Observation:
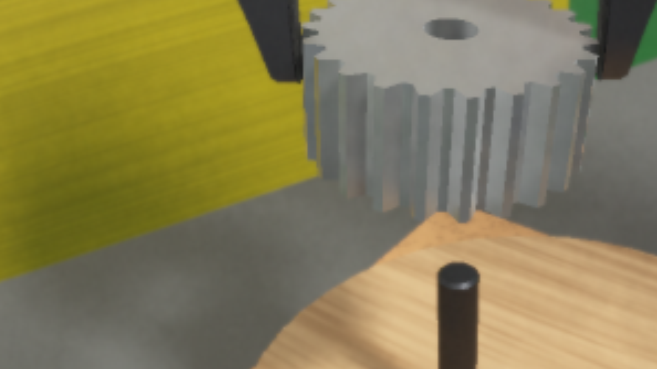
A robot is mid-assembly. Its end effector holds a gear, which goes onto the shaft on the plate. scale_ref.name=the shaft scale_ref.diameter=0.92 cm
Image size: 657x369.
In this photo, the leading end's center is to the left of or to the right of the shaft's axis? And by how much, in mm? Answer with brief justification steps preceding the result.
Leading end at (444, 140), shaft at (458, 272)
Gap along the axis ≈ 37.9 mm
Pushed straight on, it lands at (444, 298)
Its miss has a component of 13.2 px to the left
Scale that way ≈ 4.77 px/mm
Offset = 13.2 / 4.77 = 2.8 mm
So: Left, 2.8 mm
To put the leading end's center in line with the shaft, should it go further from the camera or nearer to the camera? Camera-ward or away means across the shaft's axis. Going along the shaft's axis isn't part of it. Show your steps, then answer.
Leading end at (444, 140), shaft at (458, 272)
Gap along the axis ≈ 37.9 mm
Pushed straight on, it lands at (444, 298)
Its miss has a component of 26.0 px nearer to the camera
Scale that way ≈ 3.08 px/mm
Offset = 26.0 / 3.08 = 8.4 mm
So: Further
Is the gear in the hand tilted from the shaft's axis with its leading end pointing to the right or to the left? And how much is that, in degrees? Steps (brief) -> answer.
Leading end at (444, 140)
20 mm back along its center line: (450, 38)
If it were straight, that would be at (444, 37)
The difference has a component of 6.0 px to the right
At about 5.93 px/mm, that's 6.0 / 5.93 = 1.0 mm
Its back end leans asin(1.0 / 20) = 3° that way, so its leading end points to the left
So: Left, 3°
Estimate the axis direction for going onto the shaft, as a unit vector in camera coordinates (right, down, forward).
[-0.02, 0.89, 0.45]
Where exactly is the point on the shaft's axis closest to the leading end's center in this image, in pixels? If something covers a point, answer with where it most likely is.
(459, 117)
